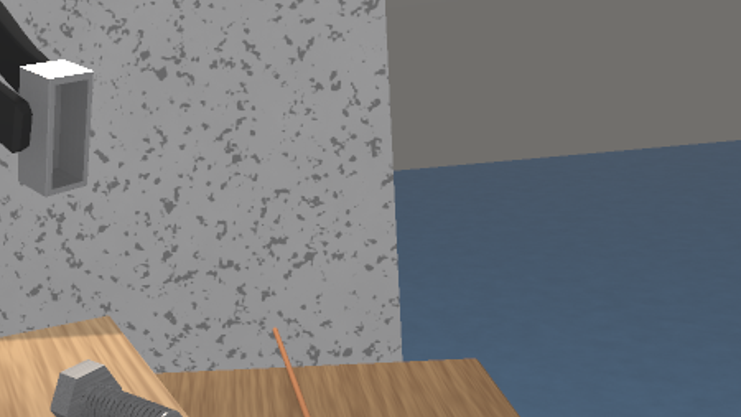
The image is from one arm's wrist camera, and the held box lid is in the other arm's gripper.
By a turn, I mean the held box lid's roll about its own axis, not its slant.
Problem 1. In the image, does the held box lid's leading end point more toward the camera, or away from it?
Toward

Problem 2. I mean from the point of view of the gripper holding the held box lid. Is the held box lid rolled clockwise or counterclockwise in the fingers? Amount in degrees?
4° counterclockwise
